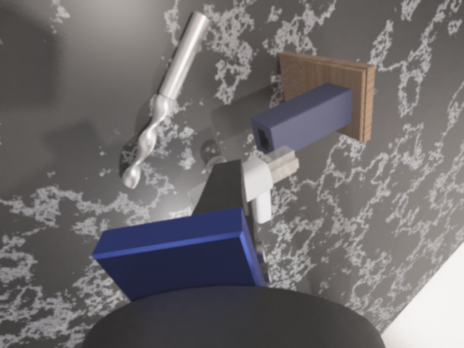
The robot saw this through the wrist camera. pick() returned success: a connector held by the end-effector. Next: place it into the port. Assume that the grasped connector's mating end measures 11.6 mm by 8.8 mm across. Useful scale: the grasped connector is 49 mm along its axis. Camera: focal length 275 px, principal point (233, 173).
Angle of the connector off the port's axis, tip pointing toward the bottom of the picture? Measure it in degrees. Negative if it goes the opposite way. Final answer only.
0
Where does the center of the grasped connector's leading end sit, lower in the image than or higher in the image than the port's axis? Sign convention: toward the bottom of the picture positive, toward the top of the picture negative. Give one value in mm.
+14.5
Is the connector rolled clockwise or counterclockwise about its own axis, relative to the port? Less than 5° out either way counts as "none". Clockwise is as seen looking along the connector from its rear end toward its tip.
none
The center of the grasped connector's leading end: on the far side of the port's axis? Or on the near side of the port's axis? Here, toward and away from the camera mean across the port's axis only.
Near side
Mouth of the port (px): (262, 139)
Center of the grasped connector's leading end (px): (291, 158)
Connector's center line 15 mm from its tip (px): (264, 172)
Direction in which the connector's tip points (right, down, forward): [0.86, -0.44, 0.25]
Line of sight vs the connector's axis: 63°
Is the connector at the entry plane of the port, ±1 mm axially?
Yes
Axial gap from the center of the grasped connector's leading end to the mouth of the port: 0.1 mm
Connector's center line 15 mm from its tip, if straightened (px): (264, 172)
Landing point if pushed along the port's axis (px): (291, 157)
